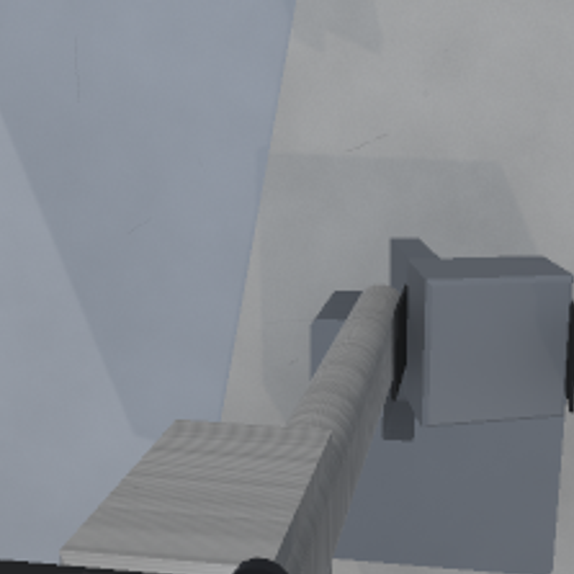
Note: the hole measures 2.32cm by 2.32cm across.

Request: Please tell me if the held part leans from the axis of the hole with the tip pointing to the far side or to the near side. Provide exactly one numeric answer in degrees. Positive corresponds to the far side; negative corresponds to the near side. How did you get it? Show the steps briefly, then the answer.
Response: Tip at x=428, y=275
50 mm back along its center line: x=485, y=337
If it were straight, that would be at x=405, y=343
The difference has a component of 21.8 px to the near side
At about 4.62 px/mm, that's 21.8 / 4.62 = 4.7 mm
Its back end leans asin(4.7 / 50) = 5° that way, so its tip points to the far side
Answer: 5
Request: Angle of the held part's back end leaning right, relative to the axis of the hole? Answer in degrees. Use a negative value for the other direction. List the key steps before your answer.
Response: Tip at x=428, y=275
50 mm back along its center line: x=485, y=337
If it were straight, that would be at x=405, y=343
The difference has a component of 75.2 px right
At about 4.92 px/mm, that's 75.2 / 4.92 = 15.3 mm
Its back end leans asin(15.3 / 50) = 18° that way, so its tip points left
Answer: 18
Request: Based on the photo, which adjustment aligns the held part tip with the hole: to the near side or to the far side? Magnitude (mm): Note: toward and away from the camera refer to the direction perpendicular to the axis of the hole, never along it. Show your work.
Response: Tip at x=428, y=275, hole at x=422, y=406
Gap along the axis ≈ 11.9 mm
Pushed straight in, it lands at x=431, y=263
Its miss has a component of 140.4 px to the near side
Scale that way ≈ 3.26 px/mm
Offset = 140.4 / 3.26 = 43.1 mm
Answer: Far side, 43.1 mm
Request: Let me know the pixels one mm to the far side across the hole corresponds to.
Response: 3.1
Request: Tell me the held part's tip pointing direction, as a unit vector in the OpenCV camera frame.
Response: [-0.23, -0.20, 0.95]
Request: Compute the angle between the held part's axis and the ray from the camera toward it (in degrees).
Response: 20 degrees
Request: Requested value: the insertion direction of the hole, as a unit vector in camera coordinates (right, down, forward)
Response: [0.09, -0.23, 0.97]
